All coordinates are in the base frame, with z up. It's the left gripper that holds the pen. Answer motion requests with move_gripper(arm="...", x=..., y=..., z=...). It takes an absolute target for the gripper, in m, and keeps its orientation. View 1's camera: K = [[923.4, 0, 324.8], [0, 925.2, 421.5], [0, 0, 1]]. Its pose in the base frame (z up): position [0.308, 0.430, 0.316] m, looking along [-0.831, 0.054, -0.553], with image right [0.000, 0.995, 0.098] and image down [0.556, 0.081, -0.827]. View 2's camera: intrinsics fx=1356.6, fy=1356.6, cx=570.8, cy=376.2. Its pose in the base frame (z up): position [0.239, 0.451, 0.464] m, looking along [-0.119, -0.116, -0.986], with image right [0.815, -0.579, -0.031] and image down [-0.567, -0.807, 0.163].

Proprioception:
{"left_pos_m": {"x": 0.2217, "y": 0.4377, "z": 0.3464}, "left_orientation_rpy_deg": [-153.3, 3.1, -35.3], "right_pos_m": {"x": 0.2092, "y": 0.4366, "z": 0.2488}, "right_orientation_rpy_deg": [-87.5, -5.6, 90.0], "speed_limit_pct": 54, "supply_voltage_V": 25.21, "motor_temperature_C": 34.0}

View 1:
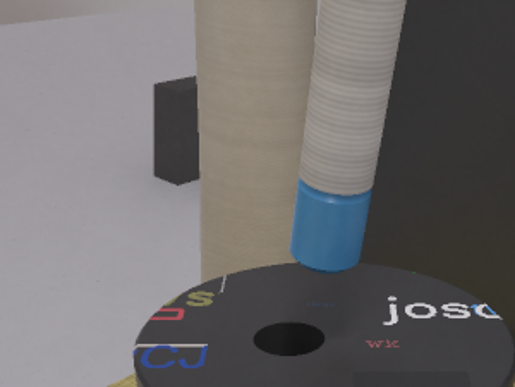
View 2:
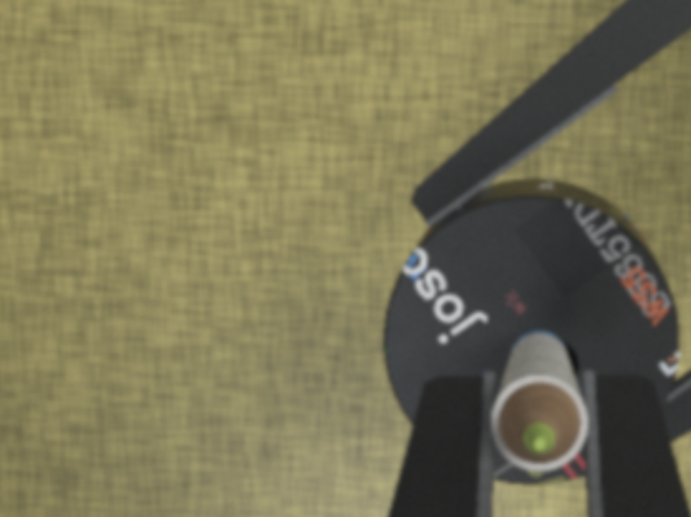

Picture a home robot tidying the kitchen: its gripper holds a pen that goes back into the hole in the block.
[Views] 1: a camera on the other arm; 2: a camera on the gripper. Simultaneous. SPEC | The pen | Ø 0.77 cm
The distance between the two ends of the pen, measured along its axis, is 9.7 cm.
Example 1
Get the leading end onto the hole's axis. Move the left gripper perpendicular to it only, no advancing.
move_gripper(arm="left", x=0.2210, y=0.4337, z=0.3460)
